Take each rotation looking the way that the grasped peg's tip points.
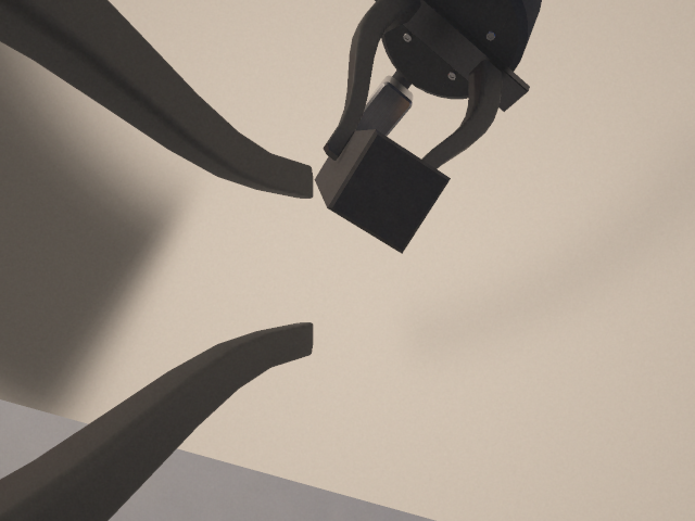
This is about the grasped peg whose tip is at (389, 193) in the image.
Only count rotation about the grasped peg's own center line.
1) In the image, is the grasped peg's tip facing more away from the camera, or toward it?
toward
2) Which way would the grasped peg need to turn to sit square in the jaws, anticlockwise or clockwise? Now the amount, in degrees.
5° anticlockwise
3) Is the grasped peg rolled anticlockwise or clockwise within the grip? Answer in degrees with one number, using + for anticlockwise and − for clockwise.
-5
